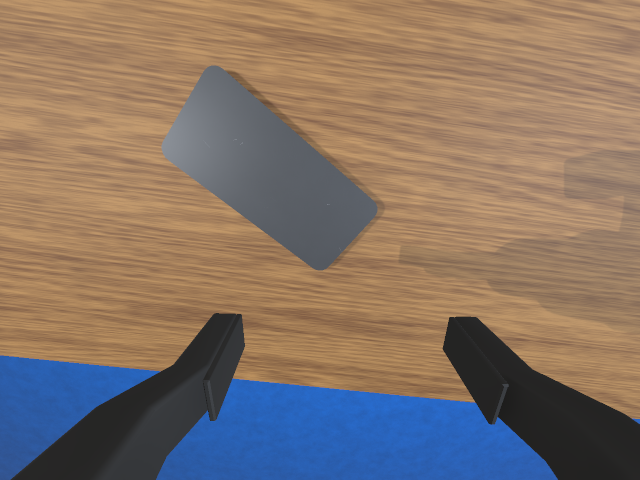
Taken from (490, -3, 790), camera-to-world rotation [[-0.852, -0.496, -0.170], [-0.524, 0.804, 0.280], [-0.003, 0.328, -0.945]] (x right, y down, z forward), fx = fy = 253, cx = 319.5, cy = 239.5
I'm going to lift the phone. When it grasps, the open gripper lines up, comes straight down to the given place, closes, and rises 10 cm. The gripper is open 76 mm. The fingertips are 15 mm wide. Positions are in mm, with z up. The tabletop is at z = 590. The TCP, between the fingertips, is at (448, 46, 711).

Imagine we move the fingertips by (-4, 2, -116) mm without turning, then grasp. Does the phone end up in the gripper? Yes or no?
No
